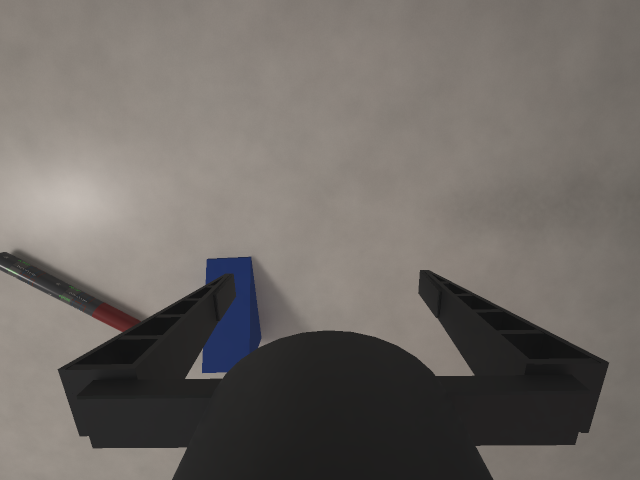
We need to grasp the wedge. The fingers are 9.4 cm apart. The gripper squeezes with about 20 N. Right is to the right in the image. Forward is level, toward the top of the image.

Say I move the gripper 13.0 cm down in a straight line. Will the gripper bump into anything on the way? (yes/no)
yes
